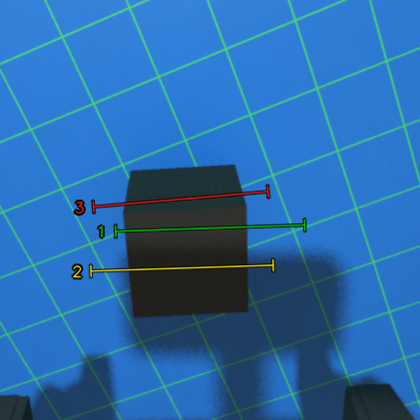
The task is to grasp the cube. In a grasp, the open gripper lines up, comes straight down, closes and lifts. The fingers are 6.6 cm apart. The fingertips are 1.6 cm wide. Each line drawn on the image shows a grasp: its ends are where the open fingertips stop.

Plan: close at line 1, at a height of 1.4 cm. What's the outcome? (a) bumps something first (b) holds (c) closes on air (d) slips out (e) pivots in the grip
b
